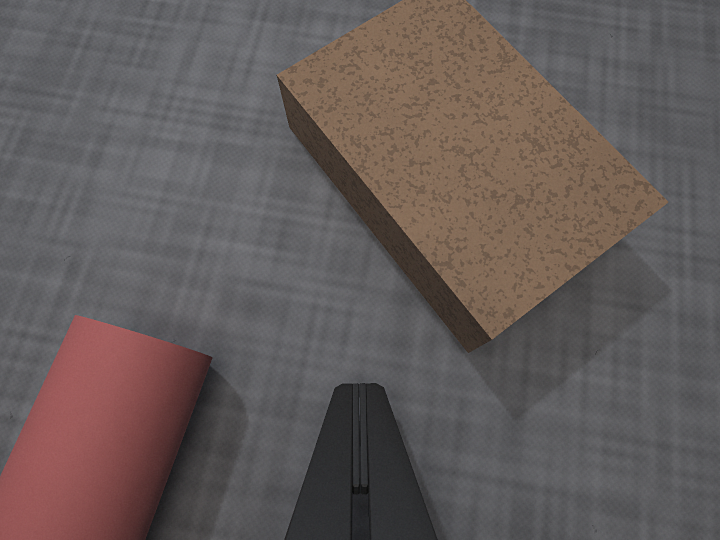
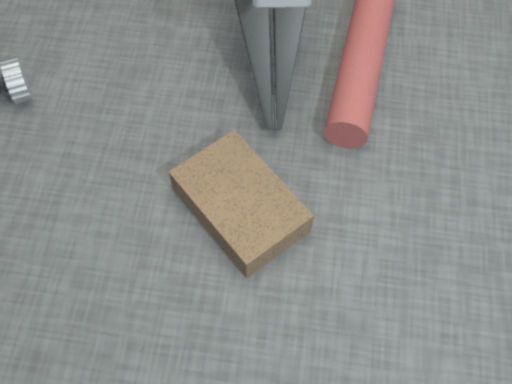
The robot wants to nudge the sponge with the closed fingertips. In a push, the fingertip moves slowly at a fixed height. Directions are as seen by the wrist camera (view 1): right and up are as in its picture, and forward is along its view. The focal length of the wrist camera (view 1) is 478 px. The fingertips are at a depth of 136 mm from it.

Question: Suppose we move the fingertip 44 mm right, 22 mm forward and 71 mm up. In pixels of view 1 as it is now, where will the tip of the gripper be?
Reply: (491, 155)

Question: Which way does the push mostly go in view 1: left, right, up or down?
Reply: up

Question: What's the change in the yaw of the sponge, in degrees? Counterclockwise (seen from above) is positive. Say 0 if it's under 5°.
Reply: 32

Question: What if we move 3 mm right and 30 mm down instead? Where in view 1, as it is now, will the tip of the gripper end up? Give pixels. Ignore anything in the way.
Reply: (370, 492)

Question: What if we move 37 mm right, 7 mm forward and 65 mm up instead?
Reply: (482, 164)
